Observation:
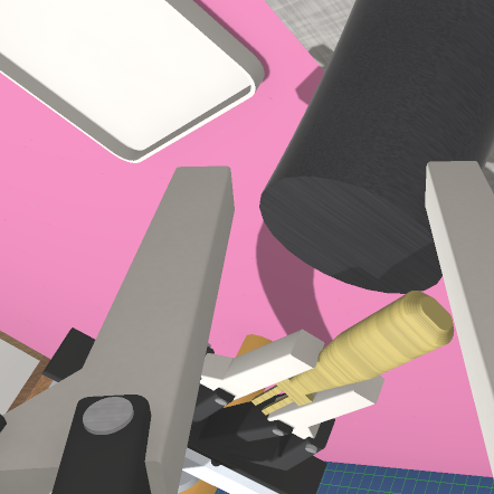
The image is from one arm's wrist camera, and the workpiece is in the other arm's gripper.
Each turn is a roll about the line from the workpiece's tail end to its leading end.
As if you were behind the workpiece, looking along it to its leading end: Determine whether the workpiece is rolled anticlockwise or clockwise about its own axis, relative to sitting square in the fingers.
anticlockwise
